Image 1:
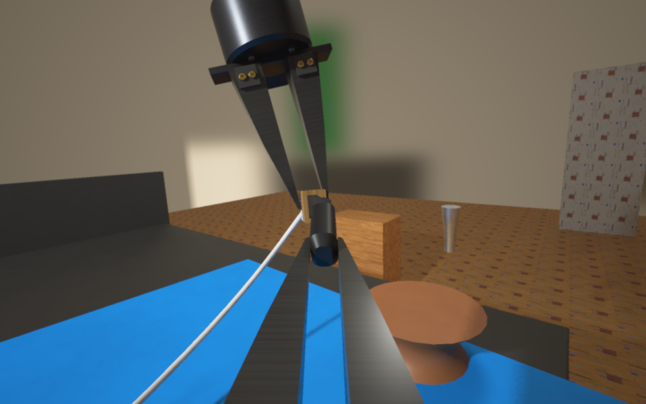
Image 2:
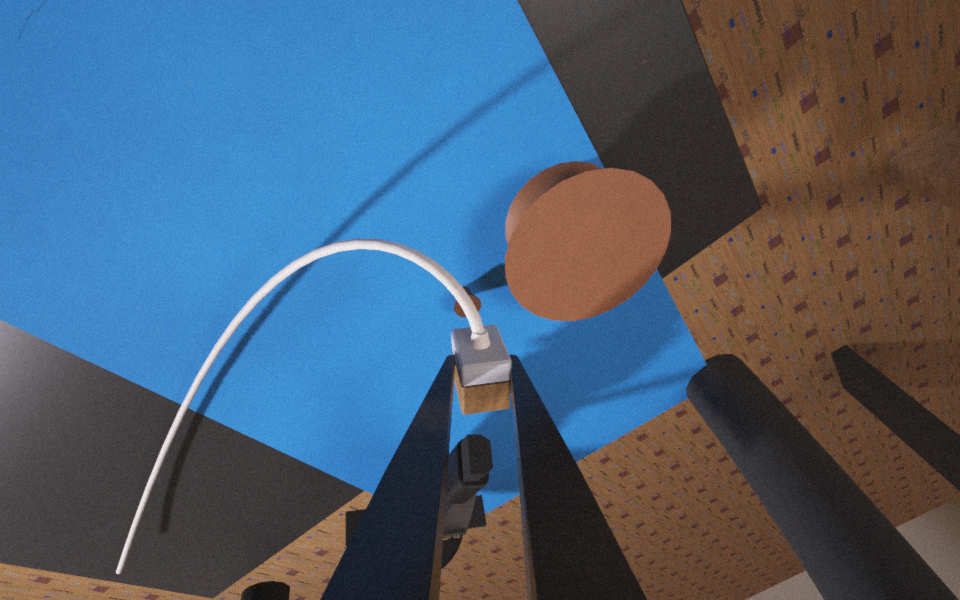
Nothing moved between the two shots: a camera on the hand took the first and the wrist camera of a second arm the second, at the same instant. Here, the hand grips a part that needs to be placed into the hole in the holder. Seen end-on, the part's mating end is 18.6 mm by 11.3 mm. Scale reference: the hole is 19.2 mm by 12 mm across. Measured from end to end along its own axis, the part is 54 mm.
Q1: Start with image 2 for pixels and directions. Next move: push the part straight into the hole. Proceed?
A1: Not yet. Tilt the part's back end 16.7° right and 24.0° towards the camera, pivoting on its tip. Roll it 2.3° clockwise, as seen from its back end. Then push it straight in.
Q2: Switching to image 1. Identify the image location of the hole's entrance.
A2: (315, 206)
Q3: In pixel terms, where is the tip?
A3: (324, 208)
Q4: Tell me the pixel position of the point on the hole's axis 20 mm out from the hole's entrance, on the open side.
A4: (319, 207)
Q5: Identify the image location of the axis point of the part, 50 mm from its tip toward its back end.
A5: (323, 252)
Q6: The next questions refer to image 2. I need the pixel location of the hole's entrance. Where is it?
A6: (480, 389)
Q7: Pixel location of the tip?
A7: (480, 453)
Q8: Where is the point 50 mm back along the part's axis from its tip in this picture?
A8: (454, 481)
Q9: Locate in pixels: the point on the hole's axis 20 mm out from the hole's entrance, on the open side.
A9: (480, 424)
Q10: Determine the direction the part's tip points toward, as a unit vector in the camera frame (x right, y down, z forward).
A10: [0.28, -0.57, -0.77]
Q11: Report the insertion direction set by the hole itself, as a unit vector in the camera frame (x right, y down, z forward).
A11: [0.00, -0.87, -0.49]
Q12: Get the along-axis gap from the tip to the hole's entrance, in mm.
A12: 38.6 mm
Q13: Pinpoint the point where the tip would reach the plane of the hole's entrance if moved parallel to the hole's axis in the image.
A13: (480, 390)
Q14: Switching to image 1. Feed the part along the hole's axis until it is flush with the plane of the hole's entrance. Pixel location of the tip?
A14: (315, 206)
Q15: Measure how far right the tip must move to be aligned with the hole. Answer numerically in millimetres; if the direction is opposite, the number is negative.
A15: 0.0
